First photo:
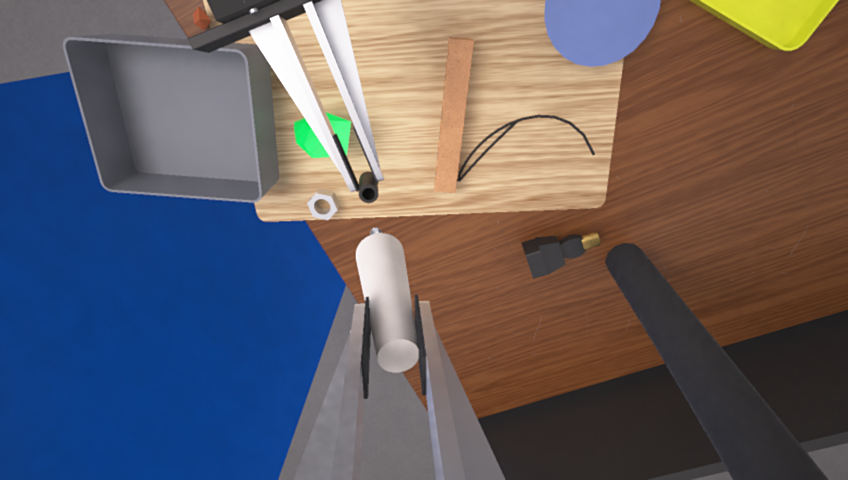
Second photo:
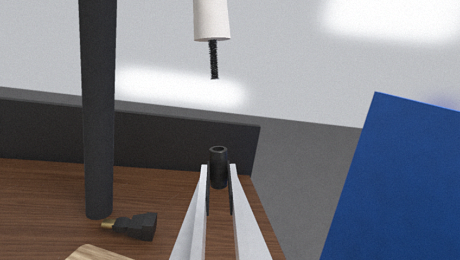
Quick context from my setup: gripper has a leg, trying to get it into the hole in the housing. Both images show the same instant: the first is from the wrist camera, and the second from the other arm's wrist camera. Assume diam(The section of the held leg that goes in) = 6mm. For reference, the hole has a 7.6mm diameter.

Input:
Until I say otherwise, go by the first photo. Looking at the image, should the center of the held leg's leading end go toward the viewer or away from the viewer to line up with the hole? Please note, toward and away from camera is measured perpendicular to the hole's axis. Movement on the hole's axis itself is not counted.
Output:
toward
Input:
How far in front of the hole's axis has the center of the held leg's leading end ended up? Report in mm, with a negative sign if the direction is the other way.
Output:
-5.0
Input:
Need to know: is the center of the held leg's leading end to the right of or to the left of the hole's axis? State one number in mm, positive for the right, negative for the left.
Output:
+3.2
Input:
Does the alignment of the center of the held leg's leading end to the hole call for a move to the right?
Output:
no
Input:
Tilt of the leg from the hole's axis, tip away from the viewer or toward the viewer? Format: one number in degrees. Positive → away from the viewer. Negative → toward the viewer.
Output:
-1
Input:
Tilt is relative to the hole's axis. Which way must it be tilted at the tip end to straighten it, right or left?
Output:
right
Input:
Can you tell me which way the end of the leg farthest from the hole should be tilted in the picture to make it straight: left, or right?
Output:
Left
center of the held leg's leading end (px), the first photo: (375, 232)
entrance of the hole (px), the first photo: (368, 194)
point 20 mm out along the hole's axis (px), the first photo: (368, 206)
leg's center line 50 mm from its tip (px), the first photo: (385, 287)
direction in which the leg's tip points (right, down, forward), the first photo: [-0.17, -0.44, 0.88]
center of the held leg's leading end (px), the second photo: (214, 79)
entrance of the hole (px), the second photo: (218, 148)
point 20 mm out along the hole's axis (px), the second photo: (217, 118)
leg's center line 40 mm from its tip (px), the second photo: (210, 8)
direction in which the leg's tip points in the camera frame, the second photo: [0.05, 0.97, 0.25]
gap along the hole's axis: 43.3 mm
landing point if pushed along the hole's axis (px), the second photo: (216, 145)
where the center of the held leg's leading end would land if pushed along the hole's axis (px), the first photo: (374, 202)
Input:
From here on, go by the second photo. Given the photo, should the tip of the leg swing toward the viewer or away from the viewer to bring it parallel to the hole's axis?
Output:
away
